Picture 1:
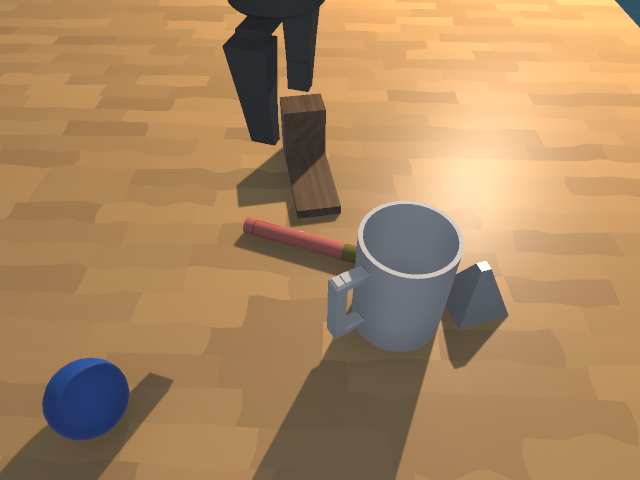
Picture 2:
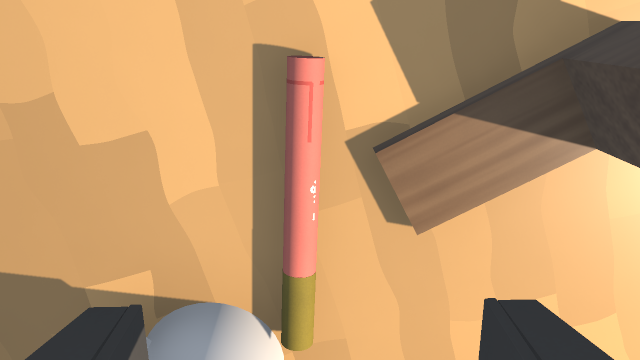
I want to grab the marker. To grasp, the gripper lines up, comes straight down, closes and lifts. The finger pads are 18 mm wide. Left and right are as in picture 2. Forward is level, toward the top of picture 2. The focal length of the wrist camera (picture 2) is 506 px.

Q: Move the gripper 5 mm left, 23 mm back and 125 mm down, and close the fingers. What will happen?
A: The fingers miss it, and close on air.

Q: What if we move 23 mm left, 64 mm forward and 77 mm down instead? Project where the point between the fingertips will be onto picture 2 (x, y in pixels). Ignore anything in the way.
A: [236, 7]

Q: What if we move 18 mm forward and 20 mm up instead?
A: [315, 316]
